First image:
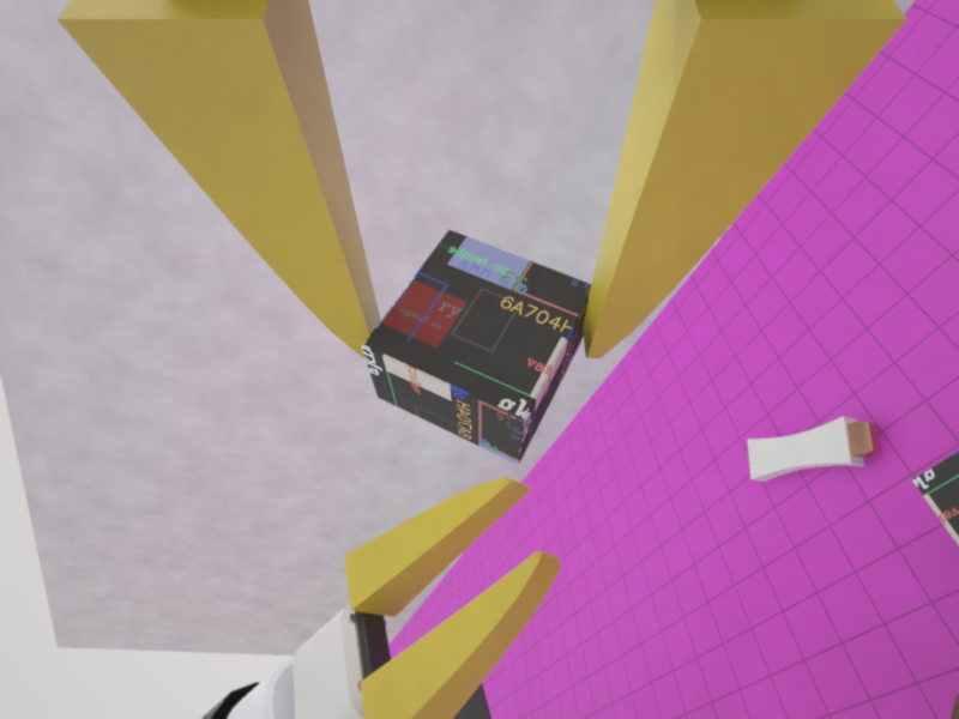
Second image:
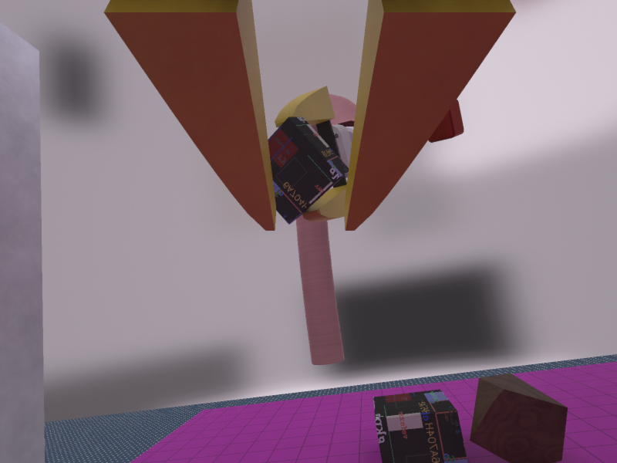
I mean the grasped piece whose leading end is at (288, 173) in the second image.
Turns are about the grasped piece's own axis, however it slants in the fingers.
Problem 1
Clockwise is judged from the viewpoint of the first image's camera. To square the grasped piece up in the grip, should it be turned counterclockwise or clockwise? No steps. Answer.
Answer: Counterclockwise
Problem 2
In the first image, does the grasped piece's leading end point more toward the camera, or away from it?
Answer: Away
